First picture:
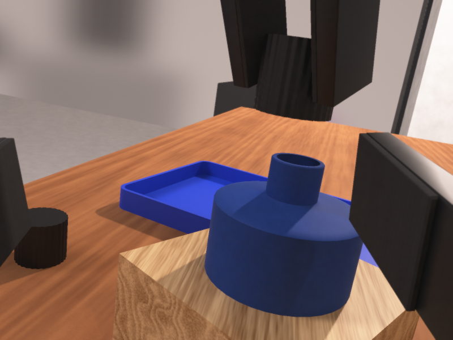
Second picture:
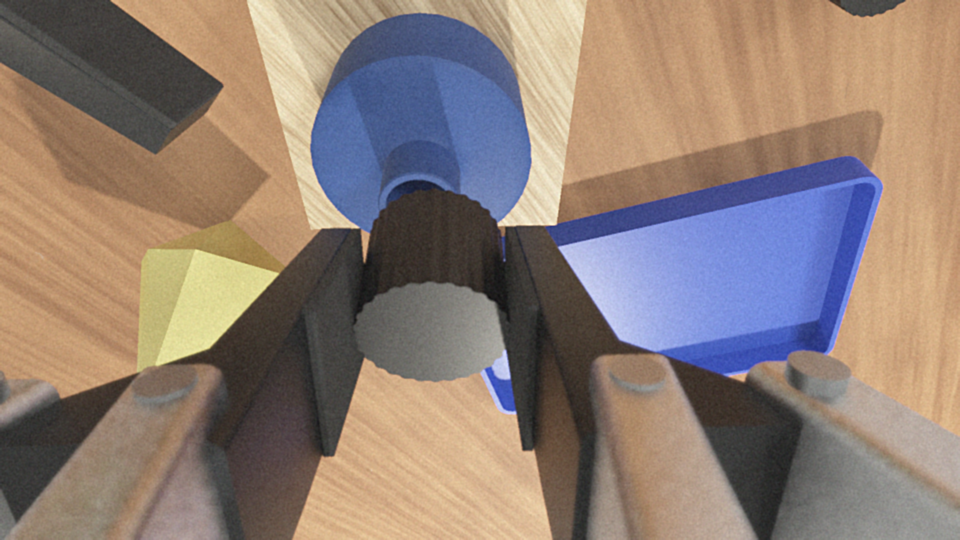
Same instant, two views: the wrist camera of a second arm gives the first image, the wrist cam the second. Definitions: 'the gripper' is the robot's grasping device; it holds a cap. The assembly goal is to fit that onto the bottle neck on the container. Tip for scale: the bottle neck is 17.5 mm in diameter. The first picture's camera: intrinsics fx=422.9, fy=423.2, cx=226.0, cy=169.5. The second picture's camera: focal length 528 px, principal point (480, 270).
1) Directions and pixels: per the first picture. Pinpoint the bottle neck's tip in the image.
(298, 159)

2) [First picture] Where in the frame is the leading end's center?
(291, 113)

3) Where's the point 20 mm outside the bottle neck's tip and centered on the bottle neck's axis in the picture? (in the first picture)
(310, 98)

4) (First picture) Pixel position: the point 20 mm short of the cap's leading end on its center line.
(303, 48)

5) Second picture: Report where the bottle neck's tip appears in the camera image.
(419, 207)

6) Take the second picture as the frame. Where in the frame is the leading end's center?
(436, 243)

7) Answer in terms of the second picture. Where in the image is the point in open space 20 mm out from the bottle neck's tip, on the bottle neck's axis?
(414, 273)

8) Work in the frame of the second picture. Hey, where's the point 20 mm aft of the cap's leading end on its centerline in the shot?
(433, 324)

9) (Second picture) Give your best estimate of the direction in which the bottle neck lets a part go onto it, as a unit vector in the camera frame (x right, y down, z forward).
[-0.04, -0.69, 0.72]

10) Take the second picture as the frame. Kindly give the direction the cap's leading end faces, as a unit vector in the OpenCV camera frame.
[-0.04, -0.69, 0.72]

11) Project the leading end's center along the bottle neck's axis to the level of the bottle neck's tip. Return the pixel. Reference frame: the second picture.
(437, 197)

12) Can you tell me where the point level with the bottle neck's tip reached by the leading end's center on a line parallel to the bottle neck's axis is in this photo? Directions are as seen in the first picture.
(283, 157)

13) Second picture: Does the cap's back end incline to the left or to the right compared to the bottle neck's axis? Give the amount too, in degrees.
0 degrees

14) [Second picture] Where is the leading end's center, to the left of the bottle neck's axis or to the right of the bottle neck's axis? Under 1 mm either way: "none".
Right

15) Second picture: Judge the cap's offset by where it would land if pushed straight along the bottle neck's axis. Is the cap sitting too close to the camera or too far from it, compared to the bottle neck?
Too close

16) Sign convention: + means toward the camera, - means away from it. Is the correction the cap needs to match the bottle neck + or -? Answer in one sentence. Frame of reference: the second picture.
The correction is -.

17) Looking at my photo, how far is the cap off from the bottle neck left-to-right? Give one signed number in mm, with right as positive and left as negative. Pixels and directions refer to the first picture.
-4.8 mm

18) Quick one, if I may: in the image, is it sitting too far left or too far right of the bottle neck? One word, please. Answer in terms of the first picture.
left
